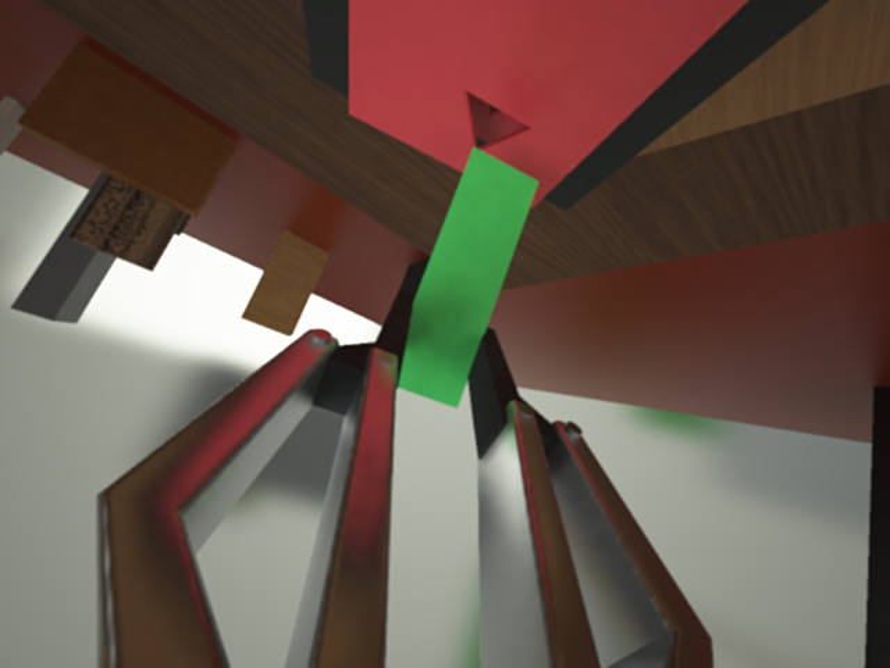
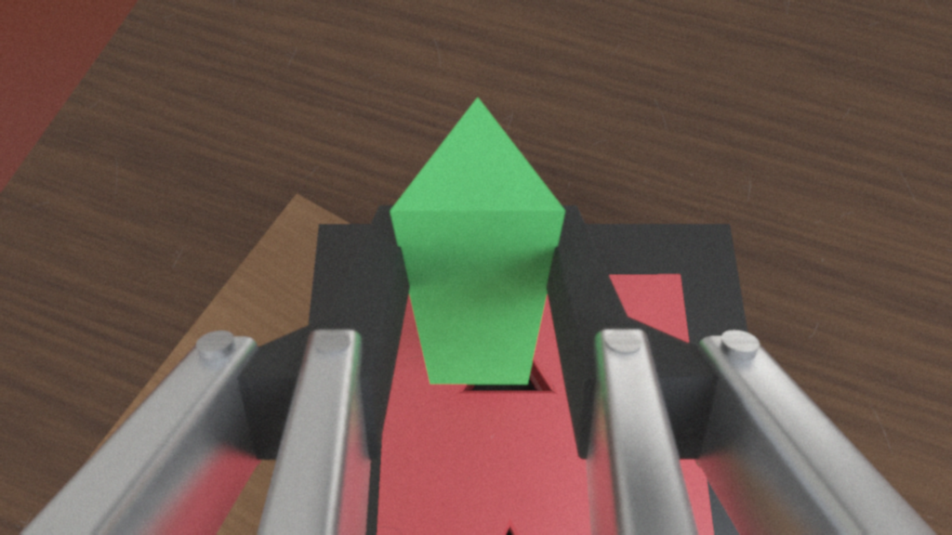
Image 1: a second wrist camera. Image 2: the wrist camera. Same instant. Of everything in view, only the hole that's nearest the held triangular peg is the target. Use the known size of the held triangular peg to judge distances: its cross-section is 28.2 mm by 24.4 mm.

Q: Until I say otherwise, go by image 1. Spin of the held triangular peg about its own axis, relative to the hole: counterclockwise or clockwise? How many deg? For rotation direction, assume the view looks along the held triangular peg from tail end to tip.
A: 0°

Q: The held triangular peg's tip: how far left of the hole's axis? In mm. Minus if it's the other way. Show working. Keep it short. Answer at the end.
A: Tip at x=498, y=175, hole at x=490, y=127
Gap along the axis ≈ 20.4 mm
Pushed straight in, it lands at x=512, y=135
Its miss has a component of 23.4 px right
Scale that way ≈ 2.42 px/mm
Offset = 23.4 / 2.42 = 9.7 mm
=> -9.7

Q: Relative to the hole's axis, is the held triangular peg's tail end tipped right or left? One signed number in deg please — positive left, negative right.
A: 1

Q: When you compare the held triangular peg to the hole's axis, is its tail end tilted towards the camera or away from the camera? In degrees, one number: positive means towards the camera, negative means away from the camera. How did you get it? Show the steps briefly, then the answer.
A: If it were straight, the held triangular peg would be seen about 50° from end-on
It's seen about 57° from end-on
Its tail end leans 57 - 50 = 7° away from the camera, so its tip points towards the camera
=> -7
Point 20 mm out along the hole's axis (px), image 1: x=475, y=166
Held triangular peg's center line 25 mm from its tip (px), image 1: x=477, y=231
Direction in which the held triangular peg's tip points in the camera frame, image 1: [0.35, -0.93, 0.10]
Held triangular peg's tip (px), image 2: x=478, y=357
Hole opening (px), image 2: x=507, y=364
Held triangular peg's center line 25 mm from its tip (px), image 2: x=478, y=324
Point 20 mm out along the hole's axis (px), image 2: x=510, y=350
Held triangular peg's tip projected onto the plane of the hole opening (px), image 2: x=478, y=371

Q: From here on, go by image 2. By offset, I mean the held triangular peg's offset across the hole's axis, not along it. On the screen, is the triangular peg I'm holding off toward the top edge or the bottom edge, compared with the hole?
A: bottom

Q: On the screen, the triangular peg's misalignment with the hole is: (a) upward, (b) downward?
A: (b) downward

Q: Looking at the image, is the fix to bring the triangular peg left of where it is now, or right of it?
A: The fix is to bring it right.
